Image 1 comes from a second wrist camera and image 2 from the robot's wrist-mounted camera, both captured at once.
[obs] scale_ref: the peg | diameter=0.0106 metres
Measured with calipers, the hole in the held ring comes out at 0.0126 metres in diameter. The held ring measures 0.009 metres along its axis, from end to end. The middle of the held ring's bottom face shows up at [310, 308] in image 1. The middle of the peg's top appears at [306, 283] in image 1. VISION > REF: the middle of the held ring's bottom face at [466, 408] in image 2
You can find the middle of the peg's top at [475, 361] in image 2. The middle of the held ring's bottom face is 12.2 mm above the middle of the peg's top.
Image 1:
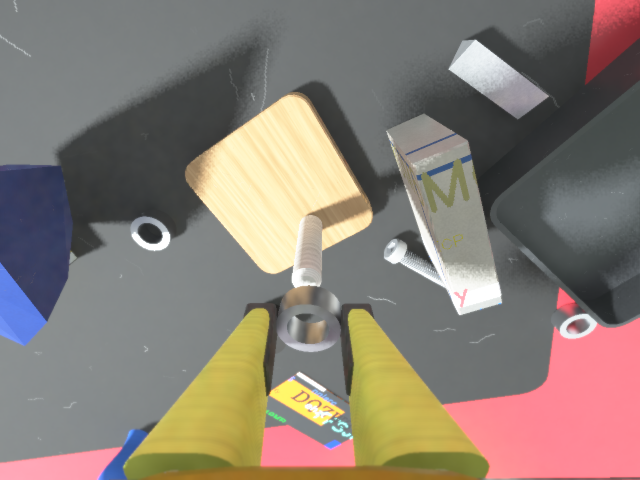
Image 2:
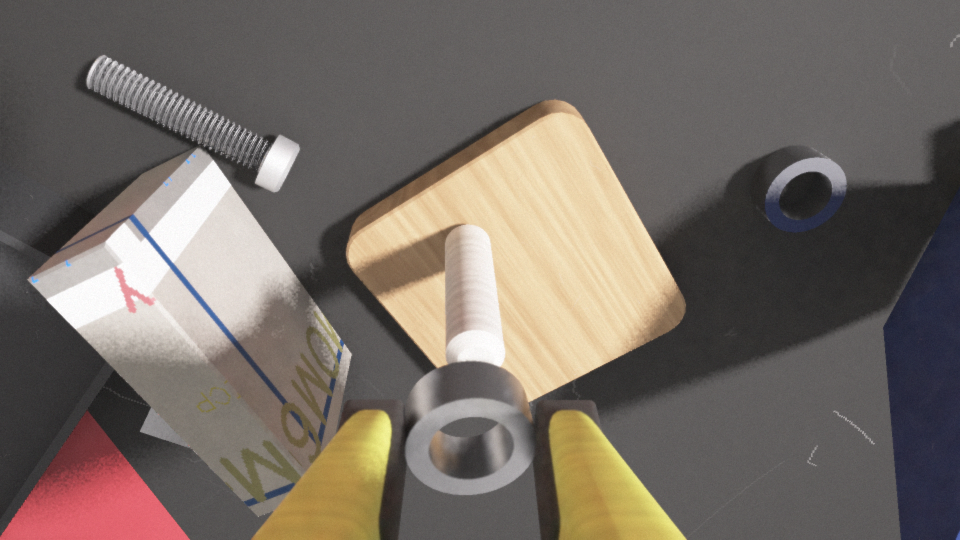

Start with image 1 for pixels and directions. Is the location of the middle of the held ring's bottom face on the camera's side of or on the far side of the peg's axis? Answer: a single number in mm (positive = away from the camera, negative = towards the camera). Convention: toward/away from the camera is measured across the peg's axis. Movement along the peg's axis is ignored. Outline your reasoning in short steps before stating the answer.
Image 1: leading end at [310, 308], peg at [306, 283]
Image 2: leading end at [466, 408], peg at [475, 361]
Let g be the gap along the axis, d the offset away from image 1's camera, and s the offset to the right in image 1
s ≈ 1.9 mm
In image 1 it looks 7.8 mm out along the axis: 0.62 g + 0.79 d - 0.01 s = 7.8
In image 2 it looks 7.1 mm out along the axis: 0.62 g - 0.78 d - 0.09 s = 7.1
Solving: g = 12.2 mm, d = 0.3 mm
Answer: +0.3
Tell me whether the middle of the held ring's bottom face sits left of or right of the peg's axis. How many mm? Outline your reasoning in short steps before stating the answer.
Leading end at [310, 308], peg at [306, 283]
Gap along the axis ≈ 12.2 mm
Pushed straight on, it lands at [311, 284]
Its miss has a component of 5.5 px right
Scale that way ≈ 2.85 px/mm
Offset = 5.5 / 2.85 = 1.9 mm
Answer: 1.9 mm right
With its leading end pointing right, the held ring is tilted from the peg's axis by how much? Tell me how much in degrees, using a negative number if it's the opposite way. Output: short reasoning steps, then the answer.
Leading end at [310, 308]
10 mm back along its center line: [307, 332]
If it were straight, that would be at [309, 332]
The difference has a component of 1.7 px left
At about 3.43 px/mm, that's 1.7 / 3.43 = 0.5 mm
Its back end leans asin(0.5 / 10) = 3° that way, so its leading end points right
Answer: +3
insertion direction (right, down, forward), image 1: [0.03, -0.50, 0.86]
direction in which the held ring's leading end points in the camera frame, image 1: [0.08, -0.50, 0.86]
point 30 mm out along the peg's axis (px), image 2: [484, 500]
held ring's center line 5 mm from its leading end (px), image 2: [469, 430]
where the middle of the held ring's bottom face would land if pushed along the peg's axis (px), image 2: [464, 360]
